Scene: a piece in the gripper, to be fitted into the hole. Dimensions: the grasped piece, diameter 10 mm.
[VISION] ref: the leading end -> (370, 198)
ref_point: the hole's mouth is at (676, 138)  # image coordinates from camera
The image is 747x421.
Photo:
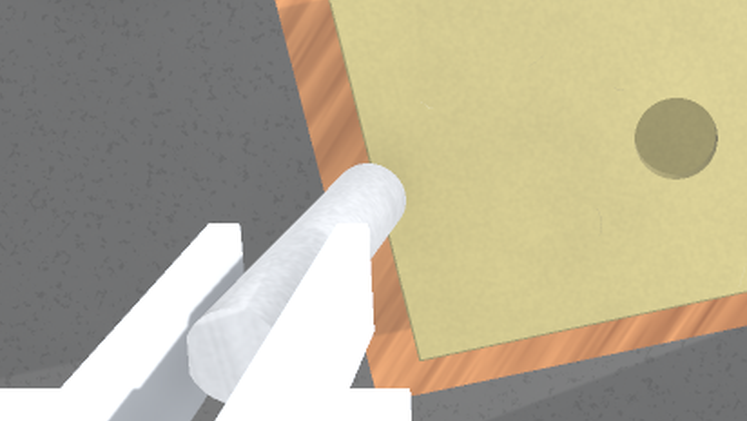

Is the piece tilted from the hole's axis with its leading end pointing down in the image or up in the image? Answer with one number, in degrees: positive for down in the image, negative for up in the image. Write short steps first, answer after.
Leading end at (370, 198)
30 mm back along its center line: (291, 290)
If it were straight, that would be at (309, 272)
The difference has a component of 18.7 px down in the image
At about 8.76 px/mm, that's 18.7 / 8.76 = 2.1 mm
Its back end leans asin(2.1 / 30) = 4° that way, so its leading end points up in the image
Final answer: -4

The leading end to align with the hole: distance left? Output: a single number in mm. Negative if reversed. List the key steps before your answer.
Leading end at (370, 198), hole at (676, 138)
Gap along the axis ≈ 2.1 mm
Pushed straight in, it lands at (373, 194)
Its miss has a component of 303.2 px left
Scale that way ≈ 7.19 px/mm
Offset = 303.2 / 7.19 = 42.2 mm
Final answer: -42.2

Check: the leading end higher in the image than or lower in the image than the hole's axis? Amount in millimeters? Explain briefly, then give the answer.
Leading end at (370, 198), hole at (676, 138)
Gap along the axis ≈ 2.1 mm
Pushed straight in, it lands at (373, 194)
Its miss has a component of 55.4 px down in the image
Scale that way ≈ 7.04 px/mm
Offset = 55.4 / 7.04 = 7.9 mm
Final answer: lower, 7.9 mm

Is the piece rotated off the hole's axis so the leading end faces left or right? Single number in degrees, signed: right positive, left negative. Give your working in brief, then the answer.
Leading end at (370, 198)
30 mm back along its center line: (291, 290)
If it were straight, that would be at (309, 272)
The difference has a component of 19.0 px left
At about 9.06 px/mm, that's 19.0 / 9.06 = 2.1 mm
Its back end leans asin(2.1 / 30) = 4° that way, so its leading end points right
Final answer: +4

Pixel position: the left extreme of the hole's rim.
(634, 138)

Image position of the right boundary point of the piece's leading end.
(405, 199)

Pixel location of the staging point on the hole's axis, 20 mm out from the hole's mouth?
(685, 174)

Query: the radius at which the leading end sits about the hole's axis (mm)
42.9 mm

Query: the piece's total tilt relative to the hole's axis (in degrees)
6°
